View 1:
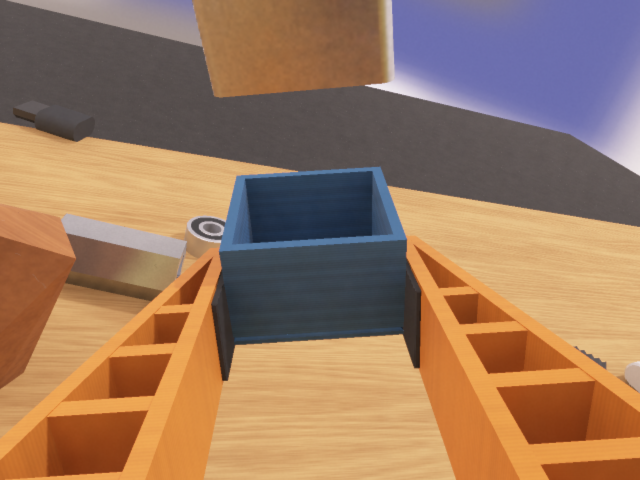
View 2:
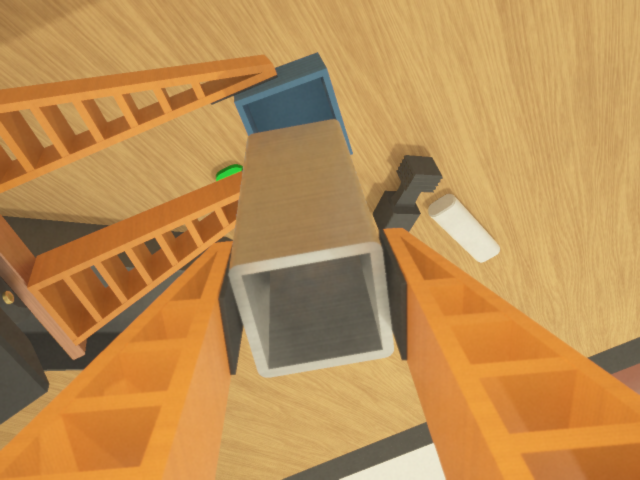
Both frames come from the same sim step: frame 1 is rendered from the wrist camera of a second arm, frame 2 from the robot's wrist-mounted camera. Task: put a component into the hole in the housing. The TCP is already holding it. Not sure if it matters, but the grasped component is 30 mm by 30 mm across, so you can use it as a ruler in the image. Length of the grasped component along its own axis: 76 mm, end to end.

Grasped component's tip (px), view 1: (311, 63)
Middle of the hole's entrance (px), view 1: (310, 203)
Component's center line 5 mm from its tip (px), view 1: (307, 35)
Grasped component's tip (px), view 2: (300, 169)
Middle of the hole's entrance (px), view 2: (296, 129)
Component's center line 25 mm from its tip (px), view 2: (304, 203)
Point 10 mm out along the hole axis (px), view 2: (299, 139)
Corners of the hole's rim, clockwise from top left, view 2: (242, 105), (322, 76), (346, 151), (272, 177)
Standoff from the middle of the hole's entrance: 29.7 mm
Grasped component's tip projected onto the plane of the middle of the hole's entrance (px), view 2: (291, 135)
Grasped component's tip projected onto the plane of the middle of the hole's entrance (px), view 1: (318, 207)
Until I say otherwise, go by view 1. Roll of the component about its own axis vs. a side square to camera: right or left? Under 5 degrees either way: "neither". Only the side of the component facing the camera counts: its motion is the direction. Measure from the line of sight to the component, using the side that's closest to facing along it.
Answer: Left
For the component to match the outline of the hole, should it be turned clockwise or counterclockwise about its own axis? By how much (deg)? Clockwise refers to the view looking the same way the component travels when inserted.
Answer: 9 degrees counterclockwise
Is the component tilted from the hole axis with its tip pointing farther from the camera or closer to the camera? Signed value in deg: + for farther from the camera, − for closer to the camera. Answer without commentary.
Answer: 3
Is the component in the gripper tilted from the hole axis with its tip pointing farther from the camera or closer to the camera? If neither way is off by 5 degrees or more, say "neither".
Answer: neither
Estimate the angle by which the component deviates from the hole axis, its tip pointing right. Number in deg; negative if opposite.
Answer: 4
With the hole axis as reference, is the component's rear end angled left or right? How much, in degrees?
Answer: 4 degrees left
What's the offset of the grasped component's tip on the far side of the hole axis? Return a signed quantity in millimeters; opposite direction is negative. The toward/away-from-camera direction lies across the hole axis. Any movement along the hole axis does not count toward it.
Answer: -2.4
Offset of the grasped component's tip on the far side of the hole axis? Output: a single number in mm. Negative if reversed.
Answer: -2.4
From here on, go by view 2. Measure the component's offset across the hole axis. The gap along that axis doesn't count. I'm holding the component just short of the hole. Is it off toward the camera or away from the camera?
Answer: It's off away from the camera.
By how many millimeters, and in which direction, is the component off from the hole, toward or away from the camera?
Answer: 1.9 mm away from the camera
